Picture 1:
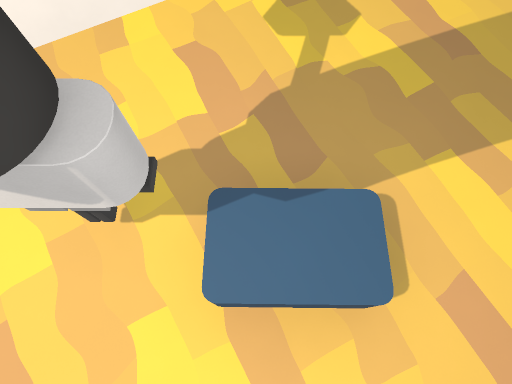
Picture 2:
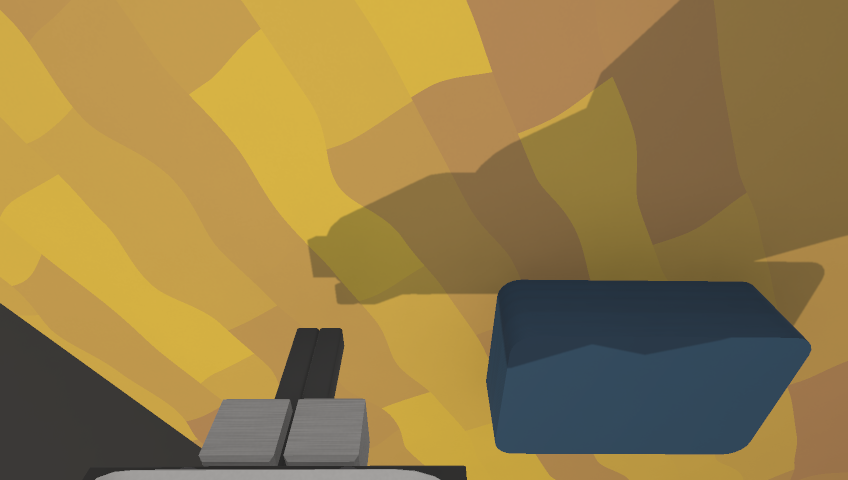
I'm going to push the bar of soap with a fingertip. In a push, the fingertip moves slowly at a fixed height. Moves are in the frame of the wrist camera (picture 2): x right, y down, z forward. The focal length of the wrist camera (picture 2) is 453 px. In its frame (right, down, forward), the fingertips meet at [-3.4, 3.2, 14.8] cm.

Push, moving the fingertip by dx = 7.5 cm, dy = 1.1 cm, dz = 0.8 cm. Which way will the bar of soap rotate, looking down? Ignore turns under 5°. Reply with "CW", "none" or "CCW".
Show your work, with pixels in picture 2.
The push goes from [320, 338] to [545, 365].
In picture 2, it goes mostly right.
The center of mass is at [624, 369]. Projected to the push's height, it's at [627, 376].
The push's line passes through the center of mass.
Pushing right, through the center of mass, slides it with almost no turn.
Answer: none
